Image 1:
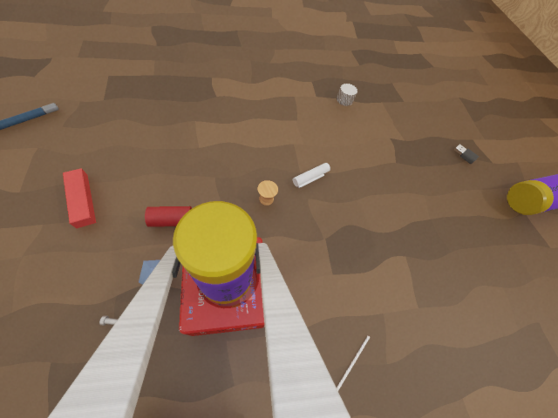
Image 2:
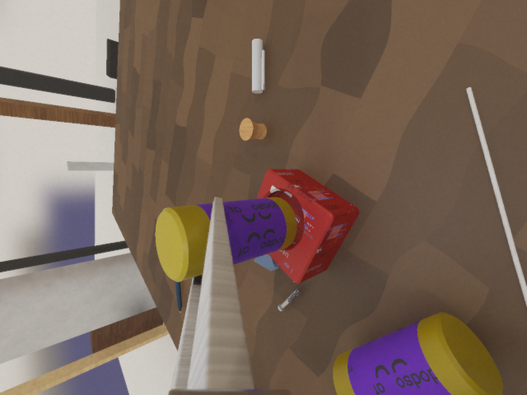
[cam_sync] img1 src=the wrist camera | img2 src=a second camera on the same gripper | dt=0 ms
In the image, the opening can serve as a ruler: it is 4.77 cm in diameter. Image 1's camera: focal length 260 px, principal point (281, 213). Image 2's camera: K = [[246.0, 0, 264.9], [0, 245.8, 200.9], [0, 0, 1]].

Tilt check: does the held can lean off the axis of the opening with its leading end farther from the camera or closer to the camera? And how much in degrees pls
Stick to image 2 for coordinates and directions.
0.0°
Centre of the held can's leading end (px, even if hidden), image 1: (225, 277)
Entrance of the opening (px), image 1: (228, 275)
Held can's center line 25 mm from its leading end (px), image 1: (223, 268)
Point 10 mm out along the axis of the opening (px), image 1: (227, 272)
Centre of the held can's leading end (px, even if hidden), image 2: (278, 222)
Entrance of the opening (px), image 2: (279, 219)
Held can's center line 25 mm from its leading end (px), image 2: (254, 227)
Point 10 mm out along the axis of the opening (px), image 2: (271, 221)
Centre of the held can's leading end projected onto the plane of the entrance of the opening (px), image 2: (280, 222)
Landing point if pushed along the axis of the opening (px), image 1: (226, 277)
